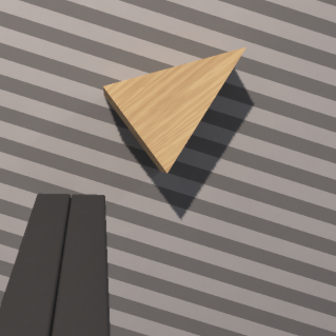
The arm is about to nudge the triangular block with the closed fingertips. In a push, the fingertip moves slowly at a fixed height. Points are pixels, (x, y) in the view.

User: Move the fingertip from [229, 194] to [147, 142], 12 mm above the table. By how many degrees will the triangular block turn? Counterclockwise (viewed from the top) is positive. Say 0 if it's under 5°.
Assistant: -35
